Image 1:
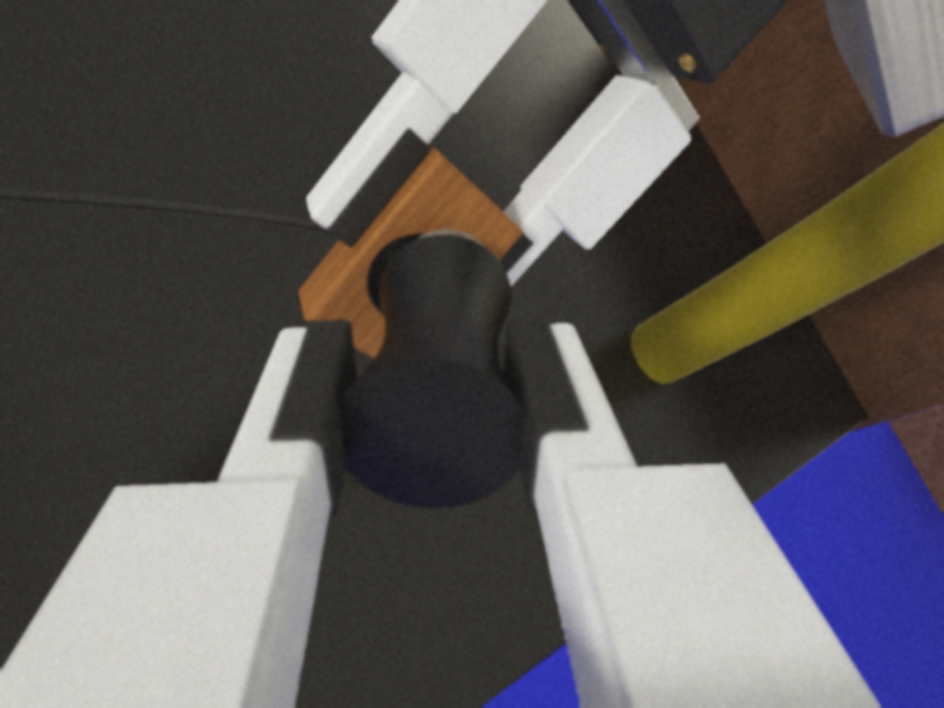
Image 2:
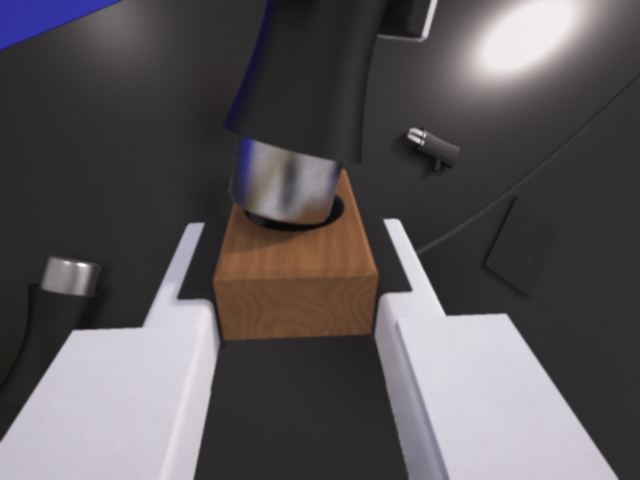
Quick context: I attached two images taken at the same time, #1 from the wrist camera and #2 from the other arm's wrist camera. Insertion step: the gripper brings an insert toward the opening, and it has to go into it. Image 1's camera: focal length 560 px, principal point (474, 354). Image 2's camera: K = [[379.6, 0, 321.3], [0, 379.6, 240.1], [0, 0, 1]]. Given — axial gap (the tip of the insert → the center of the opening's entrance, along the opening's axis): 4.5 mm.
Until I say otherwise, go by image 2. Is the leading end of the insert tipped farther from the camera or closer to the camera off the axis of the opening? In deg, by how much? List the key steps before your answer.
If it were straight, the insert would be seen about 62° from end-on
It's seen about 75° from end-on
Its back end leans 75 - 62 = 13° farther from the camera, so its leading end points closer to the camera
=> Closer, 13°

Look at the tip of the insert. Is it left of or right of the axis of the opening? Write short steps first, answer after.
Leading end at (279, 206), opening at (294, 205)
Gap along the axis ≈ 4.5 mm
Pushed straight in, it lands at (279, 220)
Its miss has a component of 15.1 px left
Scale that way ≈ 3.5 px/mm
Offset = 15.1 / 3.5 = 4.3 mm
=> Left

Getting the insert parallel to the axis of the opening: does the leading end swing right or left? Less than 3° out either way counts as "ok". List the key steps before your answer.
Leading end at (279, 206)
30 mm back along its center line: (306, 90)
If it were straight, that would be at (273, 88)
The difference has a component of 33.3 px right
At about 4.25 px/mm, that's 33.3 / 4.25 = 7.8 mm
Its back end leans asin(7.8 / 30) = 15° that way, so its leading end points left
=> Right

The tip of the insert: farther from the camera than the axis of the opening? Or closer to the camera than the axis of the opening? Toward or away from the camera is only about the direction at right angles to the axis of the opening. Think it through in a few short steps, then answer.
Image 2: leading end at (279, 206), opening at (294, 205)
Image 1: leading end at (448, 271), opening at (415, 280)
Let g be the gap along the axis, d the offset away from image 2's camera, and s the offset to the right in image 2
s ≈ -4.3 mm
In image 2 it looks -0.1 mm out along the axis: 0.88 g + 0.47 d + 0.01 s = -0.1
In image 1 it looks 9.7 mm across the axis (right is positive): -0.92 d - 0.38 s = 9.7
Solving: g = 4.6 mm, d = -8.8 mm
=> Closer

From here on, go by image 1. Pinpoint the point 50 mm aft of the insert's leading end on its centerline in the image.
(438, 364)

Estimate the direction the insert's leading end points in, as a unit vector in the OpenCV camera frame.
[0.00, -0.53, 0.85]

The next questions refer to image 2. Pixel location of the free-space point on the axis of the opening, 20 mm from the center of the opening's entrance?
(292, 139)

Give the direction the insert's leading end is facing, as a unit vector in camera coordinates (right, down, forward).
[-0.26, 0.91, 0.32]

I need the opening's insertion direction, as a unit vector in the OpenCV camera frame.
[-0.02, 0.84, 0.55]

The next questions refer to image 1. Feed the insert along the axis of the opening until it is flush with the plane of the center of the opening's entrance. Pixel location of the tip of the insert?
(443, 265)
